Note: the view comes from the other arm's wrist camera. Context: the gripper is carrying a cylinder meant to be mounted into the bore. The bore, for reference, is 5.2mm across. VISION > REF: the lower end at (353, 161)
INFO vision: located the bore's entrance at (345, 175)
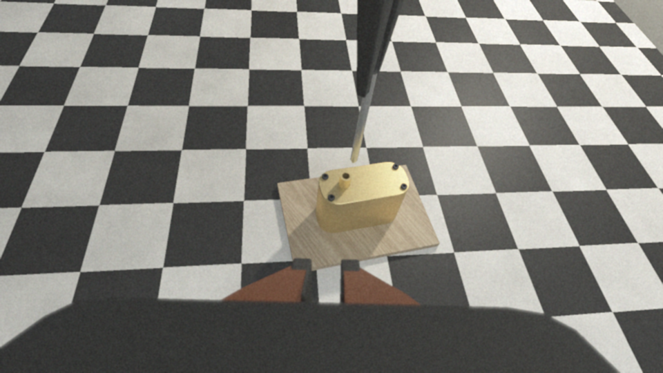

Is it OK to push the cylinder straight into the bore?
No. Shift the cylinder 2.9 mm left and 4.9 mm to the near side. Then push it straight in.
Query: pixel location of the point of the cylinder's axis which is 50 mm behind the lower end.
(365, 103)
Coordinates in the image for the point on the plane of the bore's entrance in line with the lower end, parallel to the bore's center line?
(351, 171)
